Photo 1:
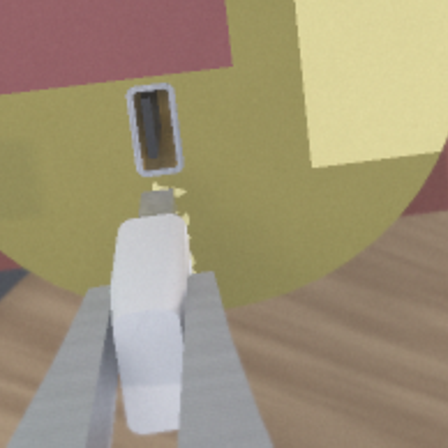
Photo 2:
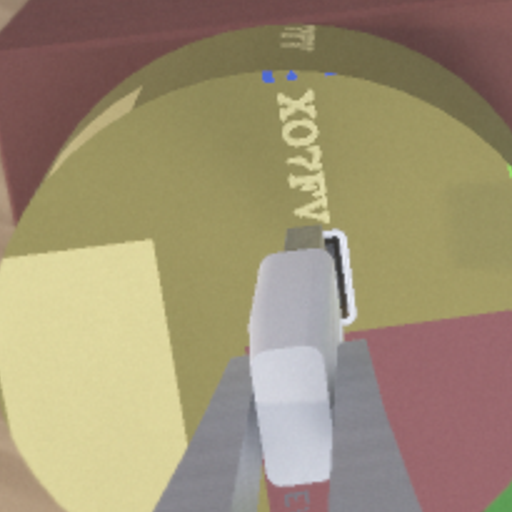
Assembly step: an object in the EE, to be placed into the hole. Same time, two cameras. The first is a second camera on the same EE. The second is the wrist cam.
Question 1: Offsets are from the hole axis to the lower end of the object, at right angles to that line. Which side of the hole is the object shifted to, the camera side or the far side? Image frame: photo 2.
The camera side, 8 mm.
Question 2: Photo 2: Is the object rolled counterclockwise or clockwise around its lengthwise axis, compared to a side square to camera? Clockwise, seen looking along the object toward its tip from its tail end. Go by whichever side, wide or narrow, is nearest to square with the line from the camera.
counterclockwise
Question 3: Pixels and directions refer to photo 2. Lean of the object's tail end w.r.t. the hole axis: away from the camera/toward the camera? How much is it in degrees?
0°
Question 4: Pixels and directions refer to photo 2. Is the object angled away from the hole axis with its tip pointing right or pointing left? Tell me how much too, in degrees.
0°
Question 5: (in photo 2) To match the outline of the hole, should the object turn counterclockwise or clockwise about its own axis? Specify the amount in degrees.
0°
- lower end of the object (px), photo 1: (162, 228)
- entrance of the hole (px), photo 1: (155, 130)
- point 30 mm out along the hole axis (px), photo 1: (143, 237)
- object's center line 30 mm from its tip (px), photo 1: (153, 368)
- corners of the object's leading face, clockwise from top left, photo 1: (140, 191), (173, 187), (184, 265), (151, 269)
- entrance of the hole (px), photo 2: (325, 279)
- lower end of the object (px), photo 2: (310, 269)
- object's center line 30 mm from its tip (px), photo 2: (295, 413)
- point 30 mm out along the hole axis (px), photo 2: (317, 412)
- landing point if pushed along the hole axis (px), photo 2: (314, 221)
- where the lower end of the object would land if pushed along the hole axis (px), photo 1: (166, 183)
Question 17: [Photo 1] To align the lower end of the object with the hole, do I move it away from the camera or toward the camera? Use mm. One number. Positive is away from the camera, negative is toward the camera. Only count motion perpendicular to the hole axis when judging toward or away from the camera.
-8
